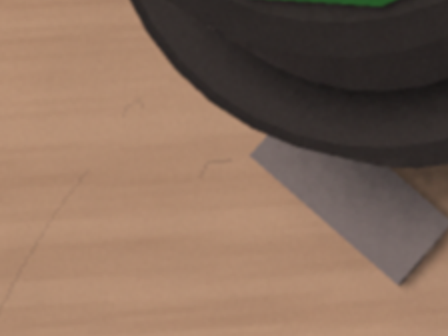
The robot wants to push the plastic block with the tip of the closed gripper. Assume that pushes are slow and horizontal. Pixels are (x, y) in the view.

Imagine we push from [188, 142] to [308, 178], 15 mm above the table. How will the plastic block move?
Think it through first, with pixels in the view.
In the view, it goes mostly right.
The center of mass is at [354, 194].
The push's line passes through the center of mass.
Pushing right, through the center of mass, slides it with almost no turn.
Answer: It slides along with almost no turn.
